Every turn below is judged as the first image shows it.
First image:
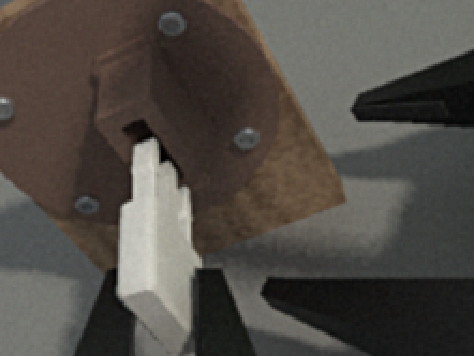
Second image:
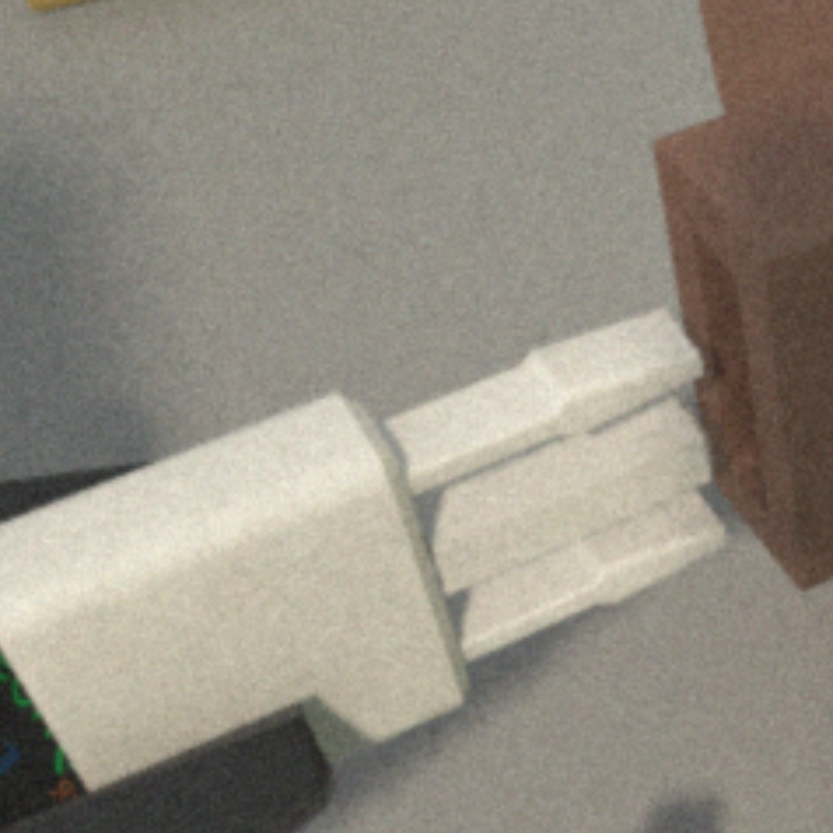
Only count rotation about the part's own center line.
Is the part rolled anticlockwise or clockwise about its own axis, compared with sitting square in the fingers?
anticlockwise

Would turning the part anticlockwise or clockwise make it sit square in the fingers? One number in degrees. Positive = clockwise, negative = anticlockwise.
26.6
